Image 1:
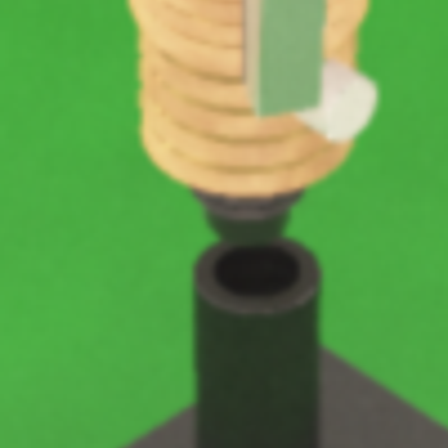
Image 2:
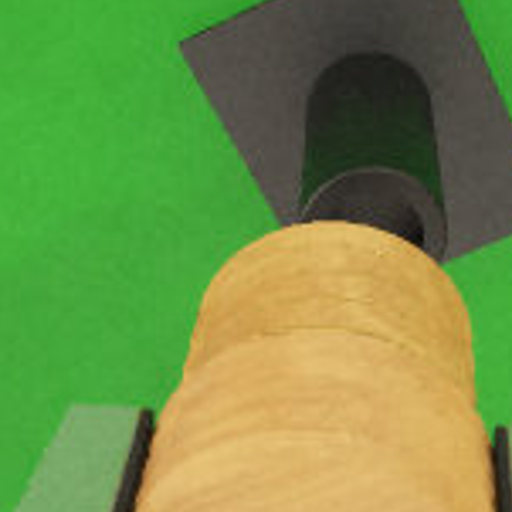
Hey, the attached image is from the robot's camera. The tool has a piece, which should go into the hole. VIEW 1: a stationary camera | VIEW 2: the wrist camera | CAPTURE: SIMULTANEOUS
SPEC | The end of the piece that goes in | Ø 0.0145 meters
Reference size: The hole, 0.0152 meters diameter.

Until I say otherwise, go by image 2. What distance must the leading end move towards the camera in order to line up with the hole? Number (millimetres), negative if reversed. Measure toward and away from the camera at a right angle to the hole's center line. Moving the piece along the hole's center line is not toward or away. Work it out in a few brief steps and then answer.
Image 2: leading end at x=340, y=270, hole at x=373, y=237
Image 1: leading end at x=247, y=218, hole at x=256, y=270
Let g be the gap along the axis, d the offset away from image 2's camera, and s the offset to the right in image 2
s ≈ -4.7 mm
In image 2 it looks 4.4 mm out along the axis: 0.46 g + 0.89 d + 0.02 s = 4.4
In image 1 it looks 8.6 mm out along the axis: 0.77 g + 0.2 d + 0.6 s = 8.6
Solving: g = 15.6 mm, d = -3.0 mm
Final answer: -3.0

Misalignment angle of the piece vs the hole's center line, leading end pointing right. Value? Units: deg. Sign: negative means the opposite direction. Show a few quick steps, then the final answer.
Leading end at x=340, y=270
50 mm back along its center line: x=320, y=495
If it were straight, that would be at x=338, y=497
The difference has a component of 17.6 px left
At about 9.3 px/mm, that's 17.6 / 9.3 = 1.9 mm
Its back end leans asin(1.9 / 50) = 2° that way, so its leading end points right
Final answer: 2

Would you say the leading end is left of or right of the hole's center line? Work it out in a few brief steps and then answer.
Leading end at x=340, y=270, hole at x=373, y=237
Gap along the axis ≈ 15.6 mm
Pushed straight in, it lands at x=341, y=218
Its miss has a component of 31.9 px left
Scale that way ≈ 6.76 px/mm
Offset = 31.9 / 6.76 = 4.7 mm
Final answer: left
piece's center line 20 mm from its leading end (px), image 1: x=248, y=125
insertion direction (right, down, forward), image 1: [0.03, 0.75, 0.66]
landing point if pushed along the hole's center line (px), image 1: x=248, y=290
